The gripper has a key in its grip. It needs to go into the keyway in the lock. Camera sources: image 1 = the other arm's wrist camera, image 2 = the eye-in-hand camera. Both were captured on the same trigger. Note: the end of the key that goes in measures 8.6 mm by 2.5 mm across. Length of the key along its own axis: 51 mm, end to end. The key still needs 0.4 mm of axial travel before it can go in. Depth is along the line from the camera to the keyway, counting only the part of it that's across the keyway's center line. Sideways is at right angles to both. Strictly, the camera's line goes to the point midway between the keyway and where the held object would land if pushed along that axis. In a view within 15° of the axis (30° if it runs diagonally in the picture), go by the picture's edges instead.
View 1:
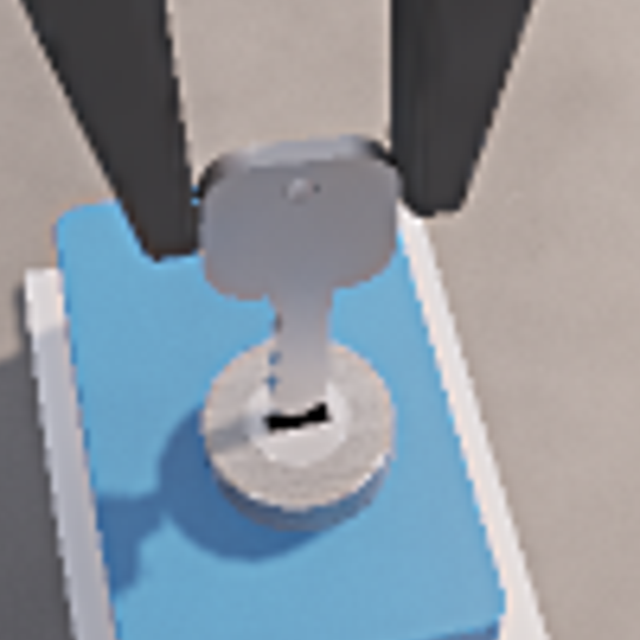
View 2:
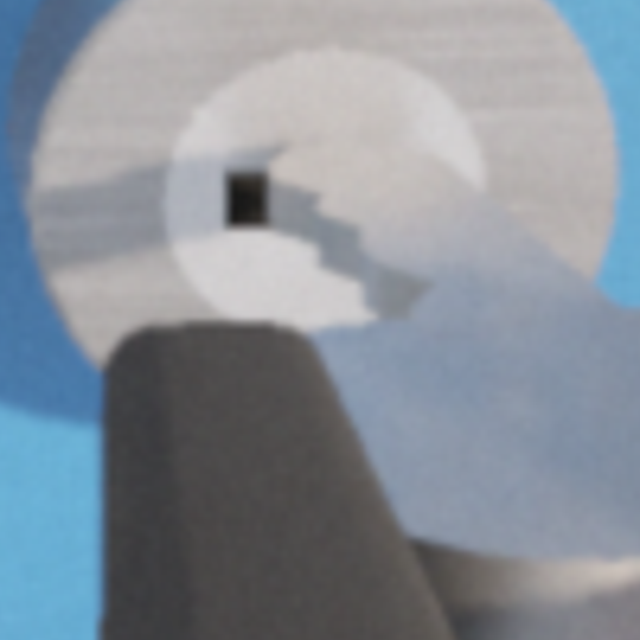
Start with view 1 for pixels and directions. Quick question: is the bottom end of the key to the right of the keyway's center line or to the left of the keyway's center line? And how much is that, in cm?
Left, 0.02 cm

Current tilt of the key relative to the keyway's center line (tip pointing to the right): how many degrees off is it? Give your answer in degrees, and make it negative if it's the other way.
-4

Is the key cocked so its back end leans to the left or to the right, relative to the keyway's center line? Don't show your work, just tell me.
Right

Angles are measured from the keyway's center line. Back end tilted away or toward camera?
away

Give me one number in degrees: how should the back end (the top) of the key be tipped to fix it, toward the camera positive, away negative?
+9°

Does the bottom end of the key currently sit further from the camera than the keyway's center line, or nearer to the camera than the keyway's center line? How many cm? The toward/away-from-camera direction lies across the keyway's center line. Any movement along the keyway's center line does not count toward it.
Further, 0.16 cm

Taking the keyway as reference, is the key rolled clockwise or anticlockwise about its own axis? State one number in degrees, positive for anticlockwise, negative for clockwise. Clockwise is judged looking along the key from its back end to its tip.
-1

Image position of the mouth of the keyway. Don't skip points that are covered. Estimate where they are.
(297, 418)

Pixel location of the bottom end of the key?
(295, 407)

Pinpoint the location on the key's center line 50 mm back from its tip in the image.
(300, 159)

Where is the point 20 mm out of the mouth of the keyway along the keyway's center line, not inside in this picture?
(290, 351)

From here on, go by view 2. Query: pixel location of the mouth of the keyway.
(323, 196)

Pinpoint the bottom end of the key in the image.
(325, 168)

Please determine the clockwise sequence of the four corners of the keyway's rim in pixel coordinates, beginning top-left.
(224, 170), (424, 163), (423, 223), (223, 230)

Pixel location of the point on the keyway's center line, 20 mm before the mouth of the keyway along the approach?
(420, 399)

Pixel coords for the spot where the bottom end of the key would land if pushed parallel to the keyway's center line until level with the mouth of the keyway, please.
(324, 164)

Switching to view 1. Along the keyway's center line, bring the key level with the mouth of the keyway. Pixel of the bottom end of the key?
(295, 408)
